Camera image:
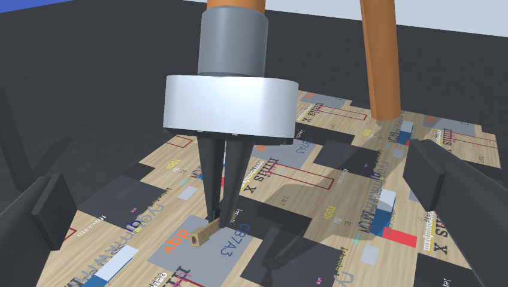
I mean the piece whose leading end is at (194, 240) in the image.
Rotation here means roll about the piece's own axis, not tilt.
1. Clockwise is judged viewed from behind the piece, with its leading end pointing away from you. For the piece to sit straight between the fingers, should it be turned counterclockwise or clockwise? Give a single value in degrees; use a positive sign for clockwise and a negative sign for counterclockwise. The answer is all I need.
-12

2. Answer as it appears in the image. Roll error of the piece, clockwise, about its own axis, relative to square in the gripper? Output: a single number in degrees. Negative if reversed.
-12

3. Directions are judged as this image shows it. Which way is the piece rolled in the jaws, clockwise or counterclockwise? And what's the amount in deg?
12 deg counterclockwise

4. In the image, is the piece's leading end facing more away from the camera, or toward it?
toward
